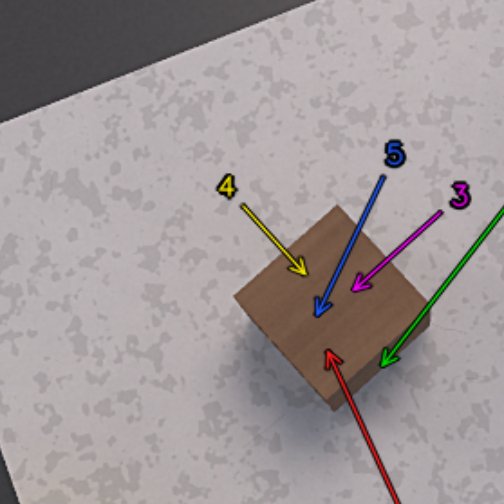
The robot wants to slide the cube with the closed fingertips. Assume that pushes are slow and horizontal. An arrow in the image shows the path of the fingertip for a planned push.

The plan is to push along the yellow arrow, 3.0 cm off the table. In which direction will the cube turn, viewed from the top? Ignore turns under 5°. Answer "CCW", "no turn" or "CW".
no turn
